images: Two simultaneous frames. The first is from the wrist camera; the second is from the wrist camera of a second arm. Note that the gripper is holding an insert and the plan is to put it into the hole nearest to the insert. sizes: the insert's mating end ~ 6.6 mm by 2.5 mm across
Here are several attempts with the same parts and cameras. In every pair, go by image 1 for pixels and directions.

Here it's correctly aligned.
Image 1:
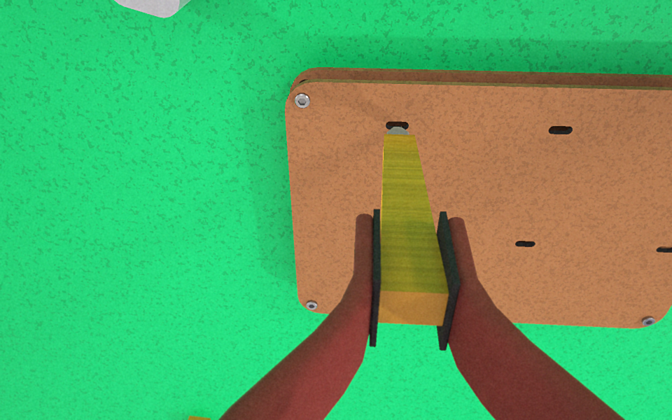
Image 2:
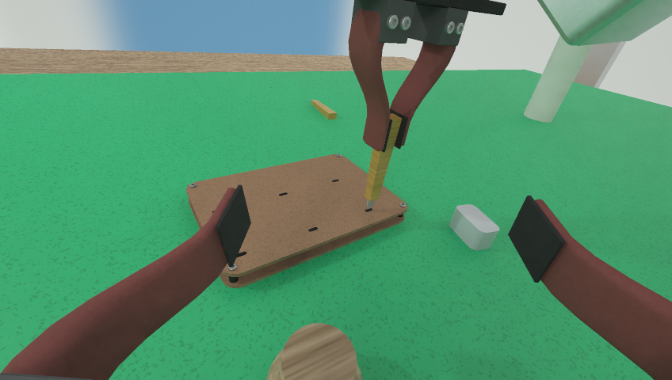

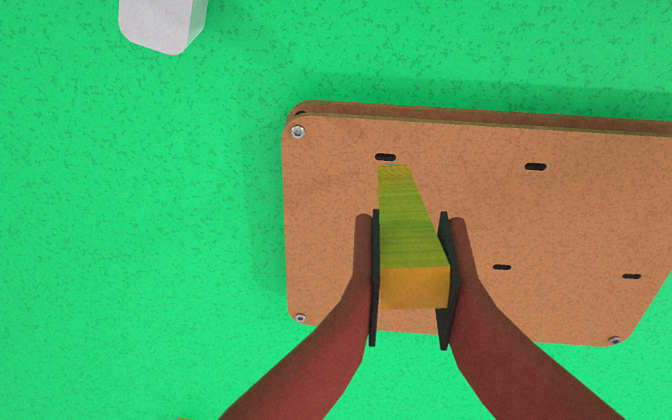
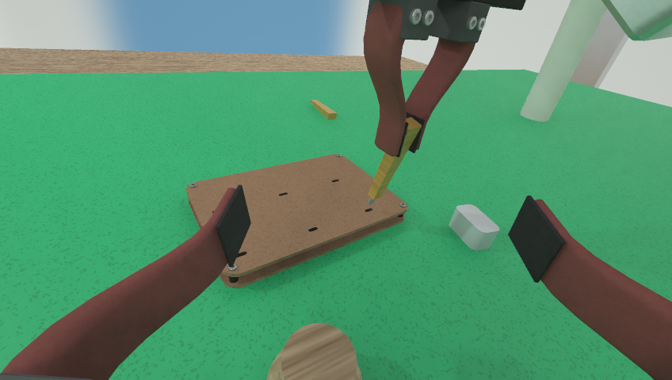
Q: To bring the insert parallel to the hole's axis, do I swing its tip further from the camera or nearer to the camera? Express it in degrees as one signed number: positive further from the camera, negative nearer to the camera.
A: -13
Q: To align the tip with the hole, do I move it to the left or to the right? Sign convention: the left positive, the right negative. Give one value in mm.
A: +1.6
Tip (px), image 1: (390, 164)
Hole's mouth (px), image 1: (385, 157)
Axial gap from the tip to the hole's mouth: 6.6 mm

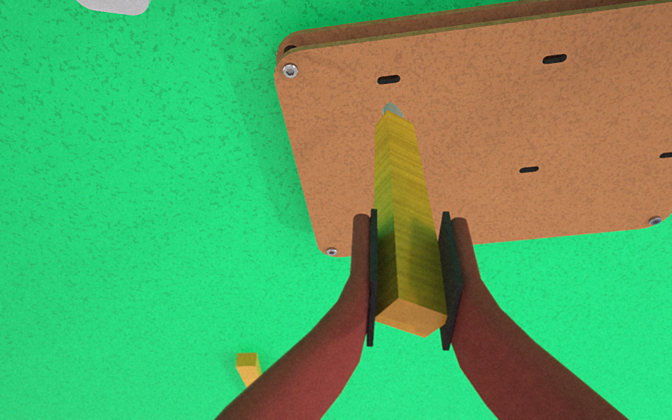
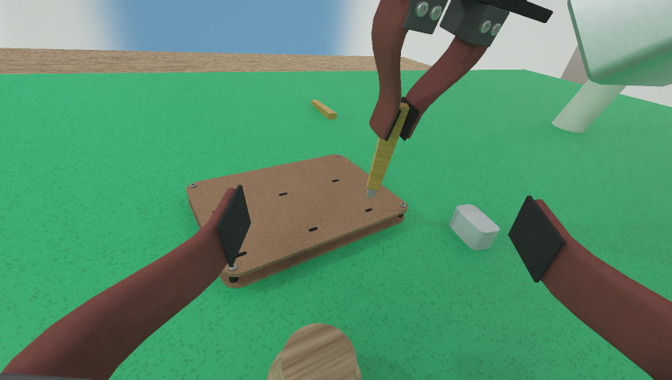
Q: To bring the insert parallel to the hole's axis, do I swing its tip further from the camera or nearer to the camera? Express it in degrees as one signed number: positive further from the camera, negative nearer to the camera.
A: -3
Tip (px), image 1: (392, 105)
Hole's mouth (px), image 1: (388, 79)
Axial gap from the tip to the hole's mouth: 10.0 mm

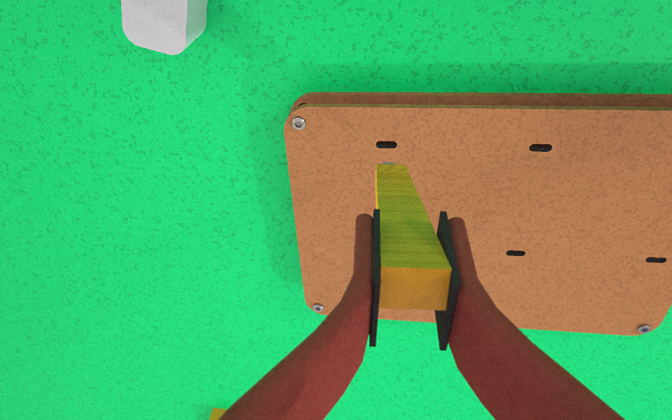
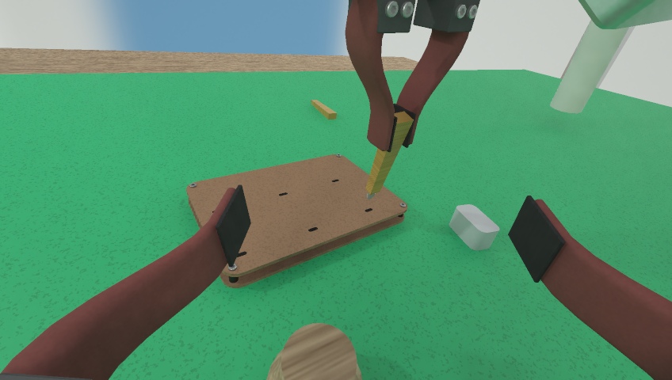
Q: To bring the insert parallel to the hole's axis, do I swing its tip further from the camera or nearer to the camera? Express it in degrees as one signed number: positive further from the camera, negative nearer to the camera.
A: -14
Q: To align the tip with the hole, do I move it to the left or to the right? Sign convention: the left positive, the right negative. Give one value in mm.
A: +0.9
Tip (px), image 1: (387, 163)
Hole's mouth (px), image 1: (386, 144)
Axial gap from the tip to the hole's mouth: 9.9 mm

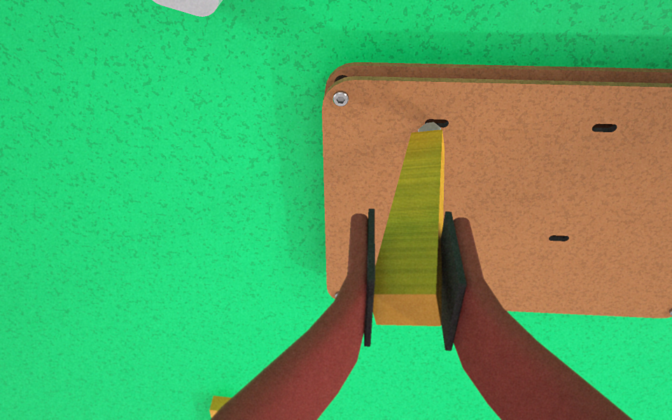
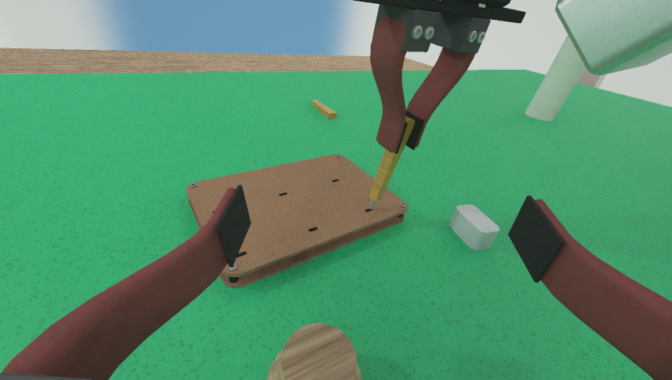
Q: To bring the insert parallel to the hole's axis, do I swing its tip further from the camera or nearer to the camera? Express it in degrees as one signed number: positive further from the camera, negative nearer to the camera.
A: -4
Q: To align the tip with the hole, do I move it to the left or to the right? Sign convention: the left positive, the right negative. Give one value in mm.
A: -1.8
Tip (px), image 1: (430, 124)
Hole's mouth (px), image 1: (436, 123)
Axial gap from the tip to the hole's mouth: 0.8 mm
